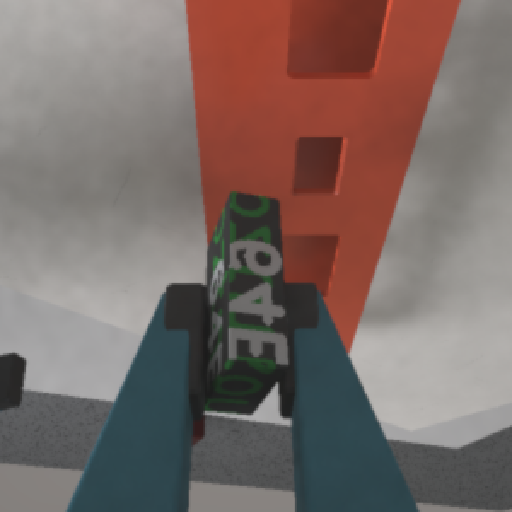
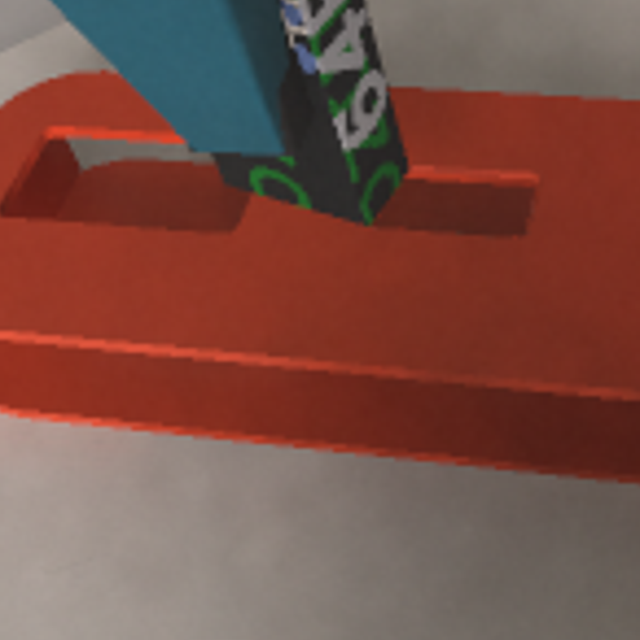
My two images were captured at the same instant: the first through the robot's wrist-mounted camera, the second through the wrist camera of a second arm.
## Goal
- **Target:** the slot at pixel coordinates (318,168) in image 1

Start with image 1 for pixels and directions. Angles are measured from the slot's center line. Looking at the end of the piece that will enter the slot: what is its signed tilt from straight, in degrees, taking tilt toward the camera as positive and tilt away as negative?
-2°

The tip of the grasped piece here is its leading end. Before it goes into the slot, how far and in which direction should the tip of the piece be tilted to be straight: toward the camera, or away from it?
2° toward the camera

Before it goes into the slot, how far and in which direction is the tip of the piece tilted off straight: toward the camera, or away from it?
2° away from the camera

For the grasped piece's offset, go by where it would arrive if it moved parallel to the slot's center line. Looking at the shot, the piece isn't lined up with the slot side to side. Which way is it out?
Left

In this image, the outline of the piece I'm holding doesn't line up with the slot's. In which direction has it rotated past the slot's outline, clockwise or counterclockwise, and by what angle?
Clockwise, 16°.

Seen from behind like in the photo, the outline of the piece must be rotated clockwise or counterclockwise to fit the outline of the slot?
counterclockwise

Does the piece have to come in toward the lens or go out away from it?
out

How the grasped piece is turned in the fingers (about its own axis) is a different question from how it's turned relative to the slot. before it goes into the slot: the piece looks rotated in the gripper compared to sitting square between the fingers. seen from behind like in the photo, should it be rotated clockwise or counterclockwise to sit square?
counterclockwise

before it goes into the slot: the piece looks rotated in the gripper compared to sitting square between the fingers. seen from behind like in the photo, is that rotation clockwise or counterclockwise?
clockwise

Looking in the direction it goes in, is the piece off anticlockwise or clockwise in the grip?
clockwise
